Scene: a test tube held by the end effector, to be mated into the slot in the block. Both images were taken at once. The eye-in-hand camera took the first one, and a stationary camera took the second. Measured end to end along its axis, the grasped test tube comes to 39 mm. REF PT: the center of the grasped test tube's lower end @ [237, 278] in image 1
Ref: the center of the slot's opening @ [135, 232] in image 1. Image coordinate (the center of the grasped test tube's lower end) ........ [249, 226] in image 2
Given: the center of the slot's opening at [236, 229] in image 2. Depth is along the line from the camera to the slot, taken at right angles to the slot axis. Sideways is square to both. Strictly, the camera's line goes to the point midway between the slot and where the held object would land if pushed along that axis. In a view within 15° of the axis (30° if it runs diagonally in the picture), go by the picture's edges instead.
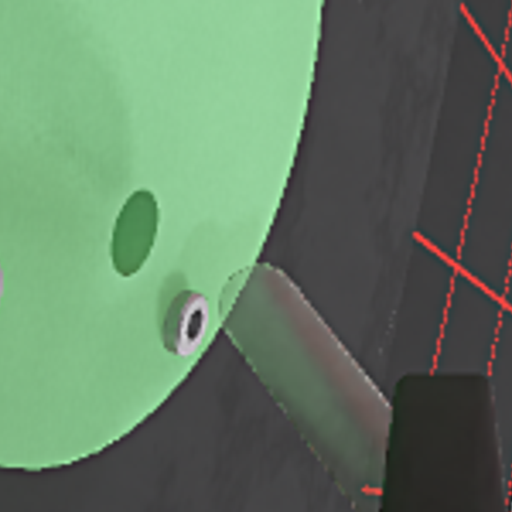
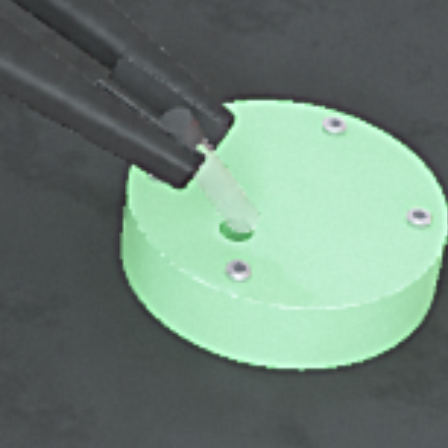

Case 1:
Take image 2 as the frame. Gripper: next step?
Tilt the test tube's back end 33° to the right and 11° further from the camera, pivoting on its tip. Shift the test tube 3.0 mm to the left and 8.0 mm further from the camera. Then guide it straight in.
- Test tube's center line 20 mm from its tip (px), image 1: [348, 423]
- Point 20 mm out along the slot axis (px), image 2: [246, 166]
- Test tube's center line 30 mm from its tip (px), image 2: [191, 147]
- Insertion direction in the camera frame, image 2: [-0.05, 0.77, 0.63]
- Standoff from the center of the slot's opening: 8.5 mm
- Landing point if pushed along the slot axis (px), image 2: [245, 252]
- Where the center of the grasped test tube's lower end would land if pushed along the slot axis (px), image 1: [166, 263]
